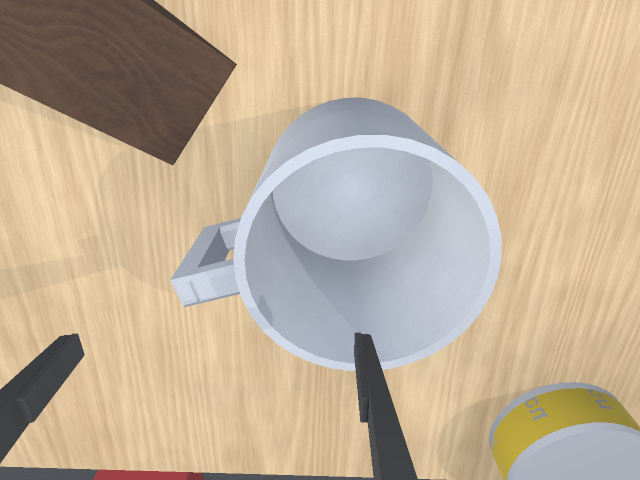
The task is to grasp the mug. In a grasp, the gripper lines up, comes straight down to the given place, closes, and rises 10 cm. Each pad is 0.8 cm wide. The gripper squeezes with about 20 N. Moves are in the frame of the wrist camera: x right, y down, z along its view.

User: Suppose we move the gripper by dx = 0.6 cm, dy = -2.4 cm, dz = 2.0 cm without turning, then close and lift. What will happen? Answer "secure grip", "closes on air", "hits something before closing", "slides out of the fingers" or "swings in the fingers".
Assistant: secure grip

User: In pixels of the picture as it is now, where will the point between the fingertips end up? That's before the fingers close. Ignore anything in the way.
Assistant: (250, 256)

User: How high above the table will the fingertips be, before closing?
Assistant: 7.6 cm

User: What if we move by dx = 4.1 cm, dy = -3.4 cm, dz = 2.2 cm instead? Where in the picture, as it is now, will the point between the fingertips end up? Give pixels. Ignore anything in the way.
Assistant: (357, 225)

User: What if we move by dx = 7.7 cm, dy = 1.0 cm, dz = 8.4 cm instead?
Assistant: (422, 321)
